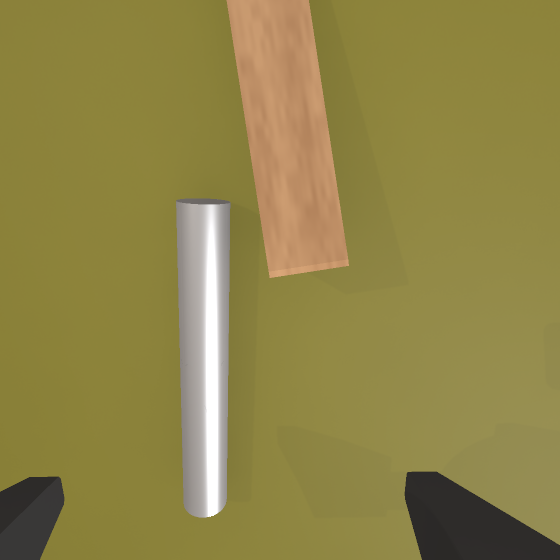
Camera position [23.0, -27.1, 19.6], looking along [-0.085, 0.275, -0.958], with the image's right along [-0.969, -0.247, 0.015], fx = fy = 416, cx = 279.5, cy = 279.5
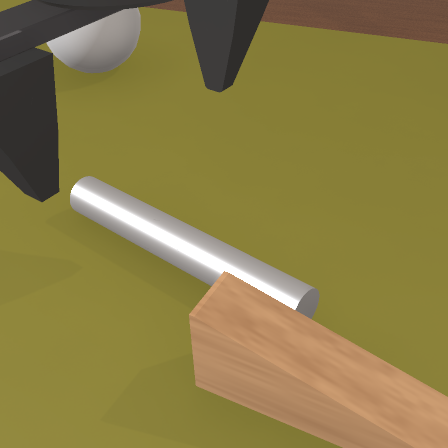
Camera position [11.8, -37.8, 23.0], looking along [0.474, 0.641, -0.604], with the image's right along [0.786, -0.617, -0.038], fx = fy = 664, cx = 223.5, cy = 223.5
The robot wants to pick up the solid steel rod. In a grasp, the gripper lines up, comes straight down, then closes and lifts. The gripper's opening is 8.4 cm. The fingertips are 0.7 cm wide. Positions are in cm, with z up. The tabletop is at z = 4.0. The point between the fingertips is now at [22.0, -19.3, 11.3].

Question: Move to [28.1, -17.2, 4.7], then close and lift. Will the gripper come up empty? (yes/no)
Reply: yes

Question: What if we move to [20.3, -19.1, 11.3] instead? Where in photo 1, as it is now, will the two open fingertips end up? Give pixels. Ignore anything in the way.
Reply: [131, 508] and [466, 503]

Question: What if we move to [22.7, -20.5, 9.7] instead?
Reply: [66, 405] and [375, 402]

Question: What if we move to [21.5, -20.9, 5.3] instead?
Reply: [158, 333] and [382, 331]

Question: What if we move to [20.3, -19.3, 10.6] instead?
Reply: [138, 479] and [454, 474]
